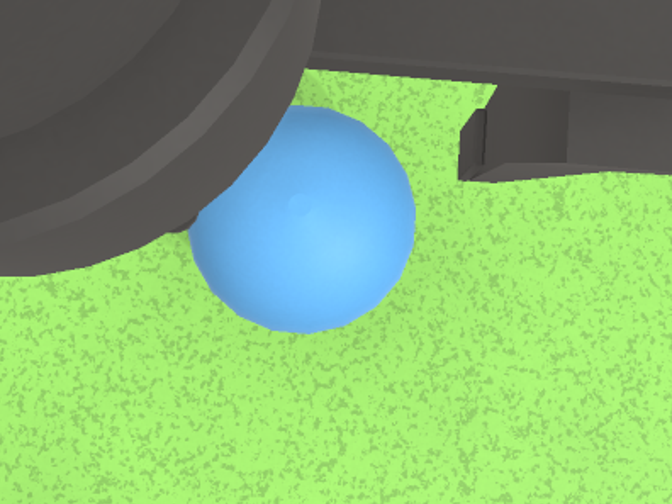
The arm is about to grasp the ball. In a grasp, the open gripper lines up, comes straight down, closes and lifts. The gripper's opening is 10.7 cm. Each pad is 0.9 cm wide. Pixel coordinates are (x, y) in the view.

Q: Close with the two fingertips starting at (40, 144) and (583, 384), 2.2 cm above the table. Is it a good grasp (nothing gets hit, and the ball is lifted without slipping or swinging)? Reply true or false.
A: true
